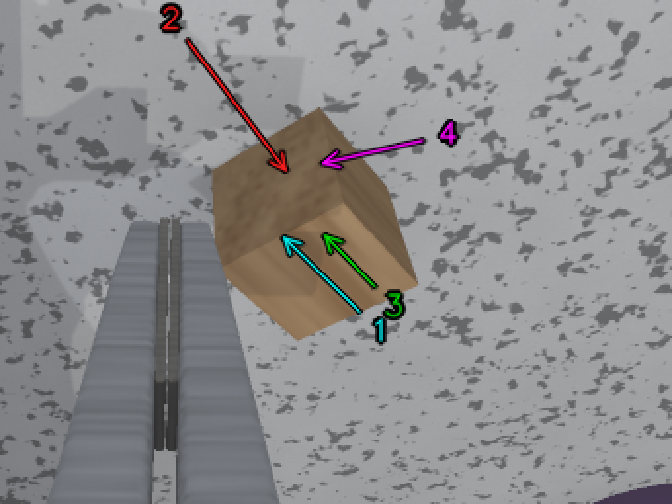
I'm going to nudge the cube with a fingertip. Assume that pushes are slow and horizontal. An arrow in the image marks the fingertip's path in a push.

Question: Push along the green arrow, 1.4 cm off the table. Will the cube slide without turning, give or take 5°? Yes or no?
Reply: Yes
